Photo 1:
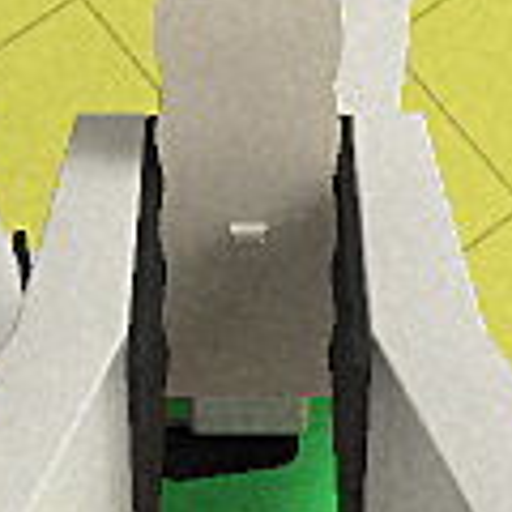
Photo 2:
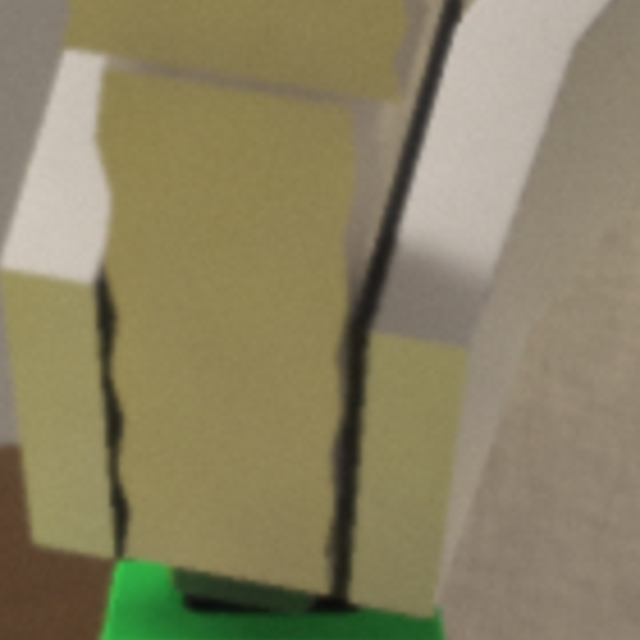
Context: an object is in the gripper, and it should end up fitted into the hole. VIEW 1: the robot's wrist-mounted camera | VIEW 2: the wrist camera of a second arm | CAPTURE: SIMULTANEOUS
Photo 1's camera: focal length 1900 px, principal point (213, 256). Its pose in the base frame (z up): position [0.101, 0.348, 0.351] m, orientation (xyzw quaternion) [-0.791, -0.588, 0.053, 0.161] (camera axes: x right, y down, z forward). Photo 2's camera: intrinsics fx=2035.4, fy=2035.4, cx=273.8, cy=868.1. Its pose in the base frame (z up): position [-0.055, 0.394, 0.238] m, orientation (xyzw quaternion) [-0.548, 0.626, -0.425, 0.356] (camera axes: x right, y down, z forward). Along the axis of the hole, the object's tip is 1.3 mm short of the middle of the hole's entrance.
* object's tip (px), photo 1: (248, 422)
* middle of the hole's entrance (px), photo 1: (224, 442)
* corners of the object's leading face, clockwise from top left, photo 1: (191, 410), (305, 410), (306, 433), (190, 433)
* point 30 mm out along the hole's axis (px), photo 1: (274, 288)
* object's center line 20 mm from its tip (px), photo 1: (248, 214)
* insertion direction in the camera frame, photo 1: [-0.11, 0.43, 0.90]
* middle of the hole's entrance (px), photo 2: (274, 599)
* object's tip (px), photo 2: (242, 586)
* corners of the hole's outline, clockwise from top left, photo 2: (191, 586), (357, 586), (359, 611), (188, 611)
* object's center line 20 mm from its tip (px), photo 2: (244, 358)
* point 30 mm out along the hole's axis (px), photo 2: (274, 113)
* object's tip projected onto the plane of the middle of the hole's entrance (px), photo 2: (243, 604)
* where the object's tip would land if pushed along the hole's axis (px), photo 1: (246, 427)
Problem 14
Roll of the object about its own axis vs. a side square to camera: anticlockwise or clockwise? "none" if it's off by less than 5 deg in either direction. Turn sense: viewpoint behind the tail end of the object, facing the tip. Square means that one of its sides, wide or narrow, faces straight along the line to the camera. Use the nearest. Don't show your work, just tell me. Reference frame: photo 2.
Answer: clockwise
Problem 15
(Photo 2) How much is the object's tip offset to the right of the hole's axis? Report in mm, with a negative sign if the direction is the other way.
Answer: -2
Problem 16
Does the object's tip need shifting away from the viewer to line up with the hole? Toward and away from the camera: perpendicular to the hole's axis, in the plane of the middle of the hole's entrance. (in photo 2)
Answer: yes
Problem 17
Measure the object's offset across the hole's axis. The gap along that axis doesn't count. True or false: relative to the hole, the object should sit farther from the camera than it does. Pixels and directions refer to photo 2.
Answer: True
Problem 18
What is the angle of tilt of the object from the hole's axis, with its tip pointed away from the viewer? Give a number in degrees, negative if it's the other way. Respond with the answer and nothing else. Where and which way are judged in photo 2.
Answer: 30
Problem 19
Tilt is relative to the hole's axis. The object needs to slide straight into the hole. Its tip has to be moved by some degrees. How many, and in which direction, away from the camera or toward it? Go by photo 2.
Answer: 30 degrees, toward the camera.
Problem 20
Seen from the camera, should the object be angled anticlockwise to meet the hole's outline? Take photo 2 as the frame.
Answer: Yes
